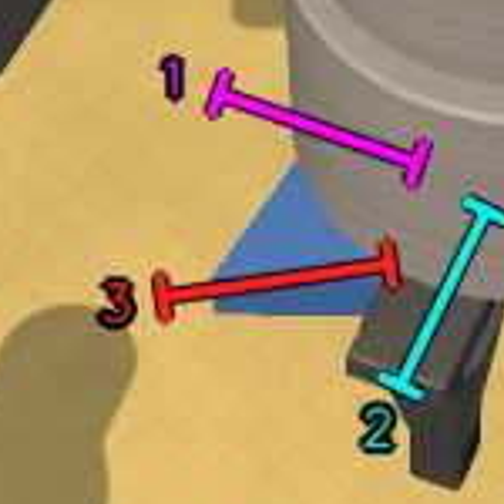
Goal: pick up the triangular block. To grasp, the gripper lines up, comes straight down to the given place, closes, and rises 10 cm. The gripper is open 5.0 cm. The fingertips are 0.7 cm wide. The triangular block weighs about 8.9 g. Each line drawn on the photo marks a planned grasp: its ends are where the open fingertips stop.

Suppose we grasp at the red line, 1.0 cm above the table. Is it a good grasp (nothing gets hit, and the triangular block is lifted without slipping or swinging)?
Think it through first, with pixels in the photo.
Open fingertips: [162, 297] and [389, 264]
Way in: clear.
The fingers overlap it by 0.4 cm from their tips.
Width at the pads: 3.6 cm
Once gripped, the pads press on it about 5° from head-on.
Weight: about 8.9 g
Center of mass: [303, 251], 0.9 cm horizontally from the middle of where it's gripped
The pads can hold that.
Answer: Yes.
